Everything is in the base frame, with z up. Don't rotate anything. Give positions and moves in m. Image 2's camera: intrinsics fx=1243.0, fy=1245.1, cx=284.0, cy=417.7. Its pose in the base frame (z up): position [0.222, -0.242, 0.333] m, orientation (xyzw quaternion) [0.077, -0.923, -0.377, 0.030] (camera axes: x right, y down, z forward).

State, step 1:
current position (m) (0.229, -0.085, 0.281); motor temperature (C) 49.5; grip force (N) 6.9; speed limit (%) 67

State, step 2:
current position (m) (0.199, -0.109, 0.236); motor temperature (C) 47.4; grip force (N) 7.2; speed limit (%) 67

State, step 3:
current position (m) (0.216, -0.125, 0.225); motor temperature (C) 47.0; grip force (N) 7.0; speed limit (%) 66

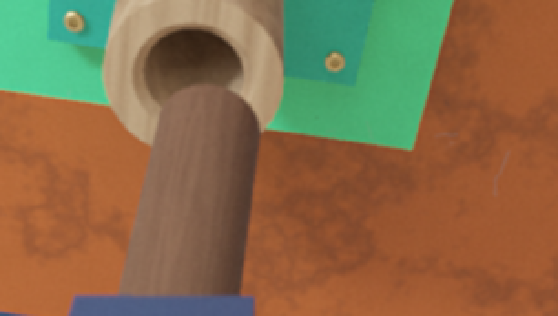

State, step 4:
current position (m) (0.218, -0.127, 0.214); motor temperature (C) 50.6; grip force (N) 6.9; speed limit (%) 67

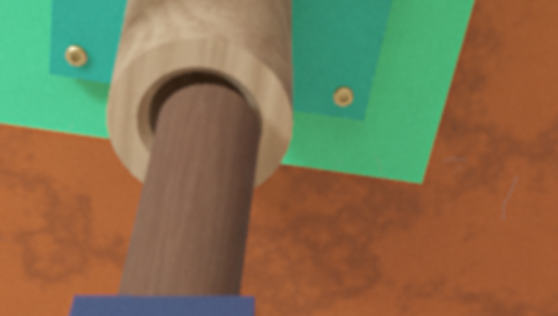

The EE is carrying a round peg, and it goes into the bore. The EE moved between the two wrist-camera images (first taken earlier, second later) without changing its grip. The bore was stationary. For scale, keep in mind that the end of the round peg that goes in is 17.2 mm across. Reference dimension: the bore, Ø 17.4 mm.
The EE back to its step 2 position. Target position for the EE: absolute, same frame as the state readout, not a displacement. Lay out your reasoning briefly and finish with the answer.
Now at (0.218, -0.127, 0.214)
Move by (-0.019, 0.018, 0.022)
x: 0.218 - 0.019 = 0.199
y: -0.127 + 0.018 = -0.109
z: 0.214 + 0.022 = 0.236
So: (0.199, -0.109, 0.236)

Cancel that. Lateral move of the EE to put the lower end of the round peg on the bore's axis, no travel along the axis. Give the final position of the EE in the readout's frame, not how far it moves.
(0.220, -0.127, 0.214)

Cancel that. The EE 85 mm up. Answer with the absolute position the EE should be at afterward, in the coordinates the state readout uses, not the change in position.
(0.218, -0.127, 0.299)
